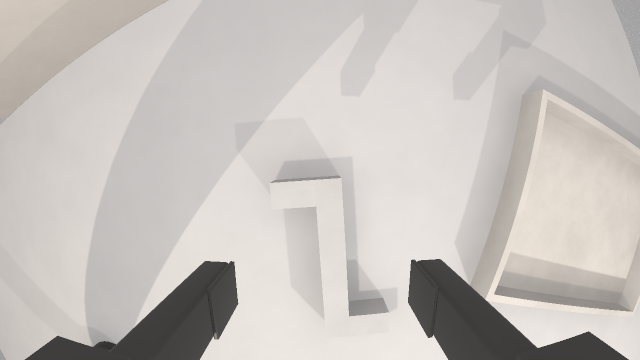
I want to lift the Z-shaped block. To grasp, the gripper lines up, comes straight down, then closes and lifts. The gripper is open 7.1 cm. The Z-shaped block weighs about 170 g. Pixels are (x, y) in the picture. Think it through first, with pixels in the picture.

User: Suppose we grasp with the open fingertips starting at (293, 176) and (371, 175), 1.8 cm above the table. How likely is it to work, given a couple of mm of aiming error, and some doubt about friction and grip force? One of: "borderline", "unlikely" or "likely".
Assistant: Way in: a finger hits the Z-shaped block at (290, 188).
Answer: unlikely
